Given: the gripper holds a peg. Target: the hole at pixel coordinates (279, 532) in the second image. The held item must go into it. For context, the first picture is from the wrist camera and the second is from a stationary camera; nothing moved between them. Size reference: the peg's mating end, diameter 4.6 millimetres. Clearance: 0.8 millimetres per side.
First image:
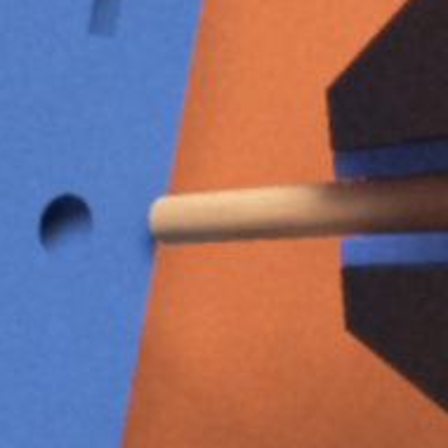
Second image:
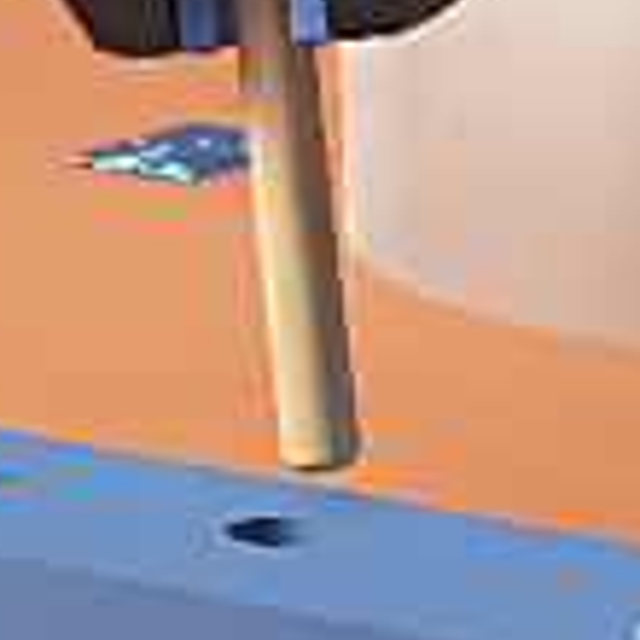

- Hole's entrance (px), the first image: [65, 226]
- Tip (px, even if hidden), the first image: [163, 220]
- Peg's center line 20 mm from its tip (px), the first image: [320, 210]
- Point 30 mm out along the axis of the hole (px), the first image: [298, 280]
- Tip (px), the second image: [324, 467]
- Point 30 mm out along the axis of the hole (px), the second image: [305, 13]
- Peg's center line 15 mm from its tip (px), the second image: [295, 217]
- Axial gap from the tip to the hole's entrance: 1.4 mm
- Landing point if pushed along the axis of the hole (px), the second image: [322, 489]
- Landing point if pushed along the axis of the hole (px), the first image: [154, 219]
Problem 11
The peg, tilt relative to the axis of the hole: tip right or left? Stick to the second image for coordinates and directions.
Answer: Right
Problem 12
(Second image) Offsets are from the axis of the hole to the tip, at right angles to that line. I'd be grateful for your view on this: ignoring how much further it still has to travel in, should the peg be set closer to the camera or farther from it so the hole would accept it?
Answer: closer
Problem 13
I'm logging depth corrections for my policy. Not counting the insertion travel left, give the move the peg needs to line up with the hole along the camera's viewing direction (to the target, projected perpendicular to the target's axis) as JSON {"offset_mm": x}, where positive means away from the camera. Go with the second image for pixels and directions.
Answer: {"offset_mm": -10.0}
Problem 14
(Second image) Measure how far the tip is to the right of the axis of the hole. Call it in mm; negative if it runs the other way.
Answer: 2.4
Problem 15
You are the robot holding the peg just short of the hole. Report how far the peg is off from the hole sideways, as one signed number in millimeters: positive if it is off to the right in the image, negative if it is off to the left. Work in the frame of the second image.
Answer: +2.4 mm
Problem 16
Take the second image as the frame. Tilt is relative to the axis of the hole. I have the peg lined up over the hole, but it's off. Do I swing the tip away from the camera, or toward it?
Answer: Away from the camera.
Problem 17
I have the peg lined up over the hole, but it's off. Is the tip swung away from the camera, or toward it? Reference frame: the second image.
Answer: Toward the camera.
